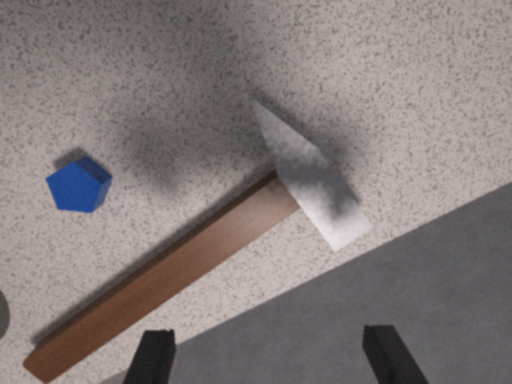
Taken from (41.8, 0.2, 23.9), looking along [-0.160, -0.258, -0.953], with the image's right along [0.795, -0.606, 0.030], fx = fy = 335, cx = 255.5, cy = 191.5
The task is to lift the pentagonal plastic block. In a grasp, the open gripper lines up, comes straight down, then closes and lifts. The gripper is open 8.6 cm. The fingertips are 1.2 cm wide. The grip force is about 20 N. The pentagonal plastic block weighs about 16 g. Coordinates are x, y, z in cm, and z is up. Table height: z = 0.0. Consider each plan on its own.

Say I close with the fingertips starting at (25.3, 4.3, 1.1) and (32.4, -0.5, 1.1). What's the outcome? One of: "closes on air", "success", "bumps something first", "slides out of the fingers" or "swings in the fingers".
success

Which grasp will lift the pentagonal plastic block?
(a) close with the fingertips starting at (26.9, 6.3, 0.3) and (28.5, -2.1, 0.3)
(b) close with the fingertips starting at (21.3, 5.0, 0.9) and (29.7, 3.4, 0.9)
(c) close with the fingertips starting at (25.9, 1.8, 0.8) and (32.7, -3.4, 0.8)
(a)
